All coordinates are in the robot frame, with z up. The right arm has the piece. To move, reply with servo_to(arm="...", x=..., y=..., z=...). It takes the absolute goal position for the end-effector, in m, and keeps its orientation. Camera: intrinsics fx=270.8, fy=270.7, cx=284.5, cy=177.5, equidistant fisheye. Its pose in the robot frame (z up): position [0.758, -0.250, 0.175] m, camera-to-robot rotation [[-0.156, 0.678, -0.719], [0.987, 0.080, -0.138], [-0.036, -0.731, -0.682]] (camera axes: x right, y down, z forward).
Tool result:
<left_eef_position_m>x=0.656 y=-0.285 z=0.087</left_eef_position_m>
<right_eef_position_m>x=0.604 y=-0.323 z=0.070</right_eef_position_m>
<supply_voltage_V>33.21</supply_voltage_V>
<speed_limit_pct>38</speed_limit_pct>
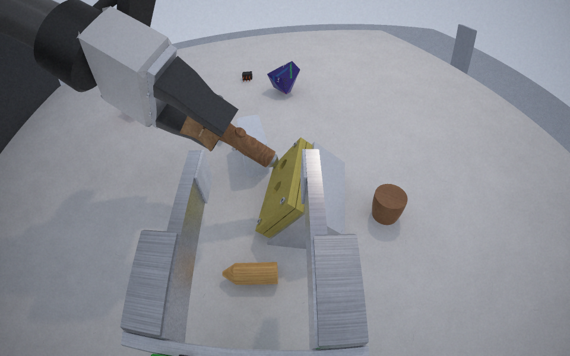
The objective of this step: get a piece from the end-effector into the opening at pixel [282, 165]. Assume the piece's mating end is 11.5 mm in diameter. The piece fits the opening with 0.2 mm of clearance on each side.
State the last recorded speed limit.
38%
